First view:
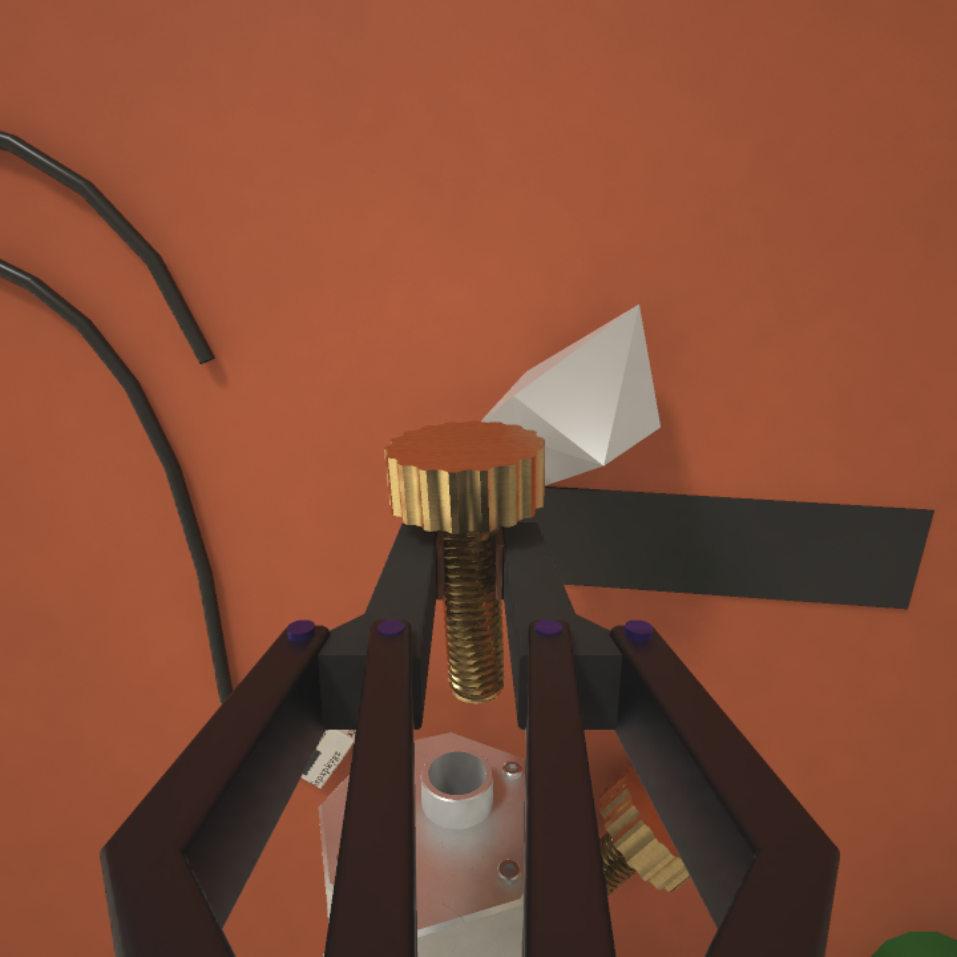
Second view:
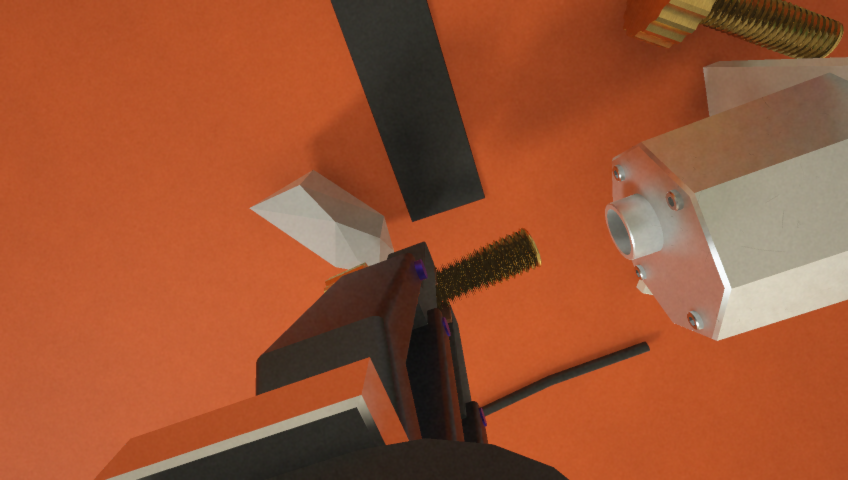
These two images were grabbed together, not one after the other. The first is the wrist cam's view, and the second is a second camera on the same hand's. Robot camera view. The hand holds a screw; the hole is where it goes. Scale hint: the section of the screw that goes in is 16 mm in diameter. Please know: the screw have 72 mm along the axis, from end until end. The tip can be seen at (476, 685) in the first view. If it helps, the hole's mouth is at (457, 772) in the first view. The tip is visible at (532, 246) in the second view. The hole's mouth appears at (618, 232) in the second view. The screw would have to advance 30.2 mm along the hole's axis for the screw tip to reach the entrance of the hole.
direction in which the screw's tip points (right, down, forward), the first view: [0.04, 0.93, 0.37]
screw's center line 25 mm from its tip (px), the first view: (472, 610)
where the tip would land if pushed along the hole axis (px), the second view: (614, 217)
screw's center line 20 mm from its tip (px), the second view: (480, 269)

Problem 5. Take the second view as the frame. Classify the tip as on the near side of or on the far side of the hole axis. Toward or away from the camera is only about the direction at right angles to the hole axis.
near side

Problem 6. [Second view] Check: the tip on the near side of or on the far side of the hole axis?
near side
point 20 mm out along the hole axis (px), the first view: (456, 715)
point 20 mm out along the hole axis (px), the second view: (564, 251)

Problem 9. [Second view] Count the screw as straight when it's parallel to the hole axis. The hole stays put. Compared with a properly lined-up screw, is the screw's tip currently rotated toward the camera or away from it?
The tip is rotated 3.7° away from the camera.

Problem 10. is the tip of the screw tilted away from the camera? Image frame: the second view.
yes
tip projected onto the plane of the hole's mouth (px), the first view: (476, 772)

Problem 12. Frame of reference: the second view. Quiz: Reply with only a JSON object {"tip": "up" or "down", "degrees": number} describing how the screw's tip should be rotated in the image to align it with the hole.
{"tip": "down", "degrees": 4.2}

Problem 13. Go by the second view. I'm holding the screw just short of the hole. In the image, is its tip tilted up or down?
Up
